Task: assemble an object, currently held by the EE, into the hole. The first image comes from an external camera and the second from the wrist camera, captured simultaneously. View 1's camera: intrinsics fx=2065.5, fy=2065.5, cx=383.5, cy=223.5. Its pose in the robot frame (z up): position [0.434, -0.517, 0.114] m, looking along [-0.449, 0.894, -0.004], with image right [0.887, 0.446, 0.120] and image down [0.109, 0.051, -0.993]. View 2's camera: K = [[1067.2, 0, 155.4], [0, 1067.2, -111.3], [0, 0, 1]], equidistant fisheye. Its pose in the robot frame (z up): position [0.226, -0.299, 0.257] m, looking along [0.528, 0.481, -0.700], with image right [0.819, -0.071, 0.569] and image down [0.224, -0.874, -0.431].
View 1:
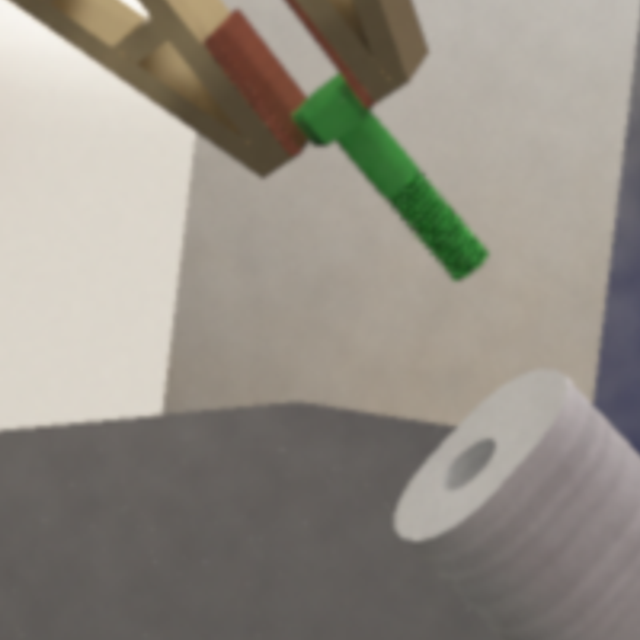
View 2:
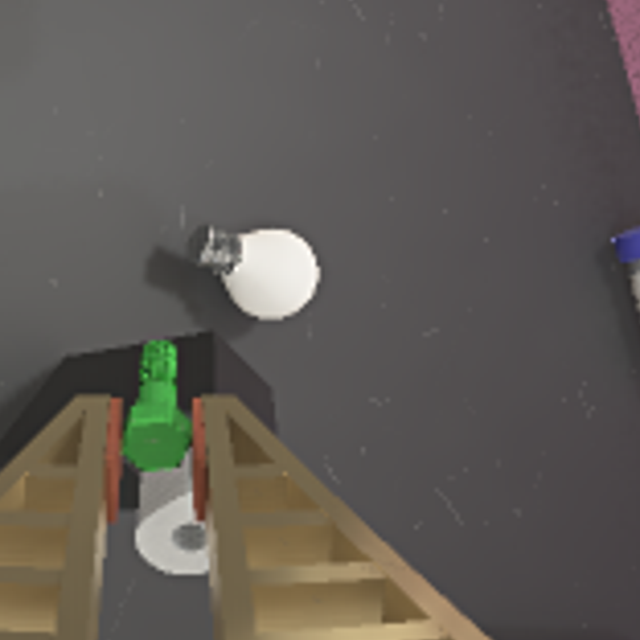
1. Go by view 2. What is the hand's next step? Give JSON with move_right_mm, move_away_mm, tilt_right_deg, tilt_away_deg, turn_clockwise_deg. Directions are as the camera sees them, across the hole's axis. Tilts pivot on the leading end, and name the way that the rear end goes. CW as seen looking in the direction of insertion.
{"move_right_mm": 6.6, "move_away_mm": 42.8, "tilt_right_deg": -1, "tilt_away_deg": 4, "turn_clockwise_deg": 0}

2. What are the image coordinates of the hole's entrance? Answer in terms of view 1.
(468, 464)

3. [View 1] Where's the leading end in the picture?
(471, 266)

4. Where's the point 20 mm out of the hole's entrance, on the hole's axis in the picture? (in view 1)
(341, 331)

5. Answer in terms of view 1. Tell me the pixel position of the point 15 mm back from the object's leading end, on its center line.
(394, 175)

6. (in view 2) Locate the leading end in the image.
(159, 354)

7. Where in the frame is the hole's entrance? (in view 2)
(190, 537)

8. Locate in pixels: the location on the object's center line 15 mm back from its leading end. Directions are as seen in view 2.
(157, 399)

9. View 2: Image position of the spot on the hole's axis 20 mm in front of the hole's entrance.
(189, 611)

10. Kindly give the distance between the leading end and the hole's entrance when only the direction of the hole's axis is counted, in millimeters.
2

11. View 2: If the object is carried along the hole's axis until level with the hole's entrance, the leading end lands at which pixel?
(159, 349)

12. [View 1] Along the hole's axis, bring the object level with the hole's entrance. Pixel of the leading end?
(480, 276)

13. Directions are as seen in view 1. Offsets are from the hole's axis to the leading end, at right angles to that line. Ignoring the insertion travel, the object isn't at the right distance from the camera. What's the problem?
It's too far from the camera.

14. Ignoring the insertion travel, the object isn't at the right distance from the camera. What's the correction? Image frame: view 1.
Bring it closer to the camera.

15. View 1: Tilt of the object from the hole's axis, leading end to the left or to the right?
Left
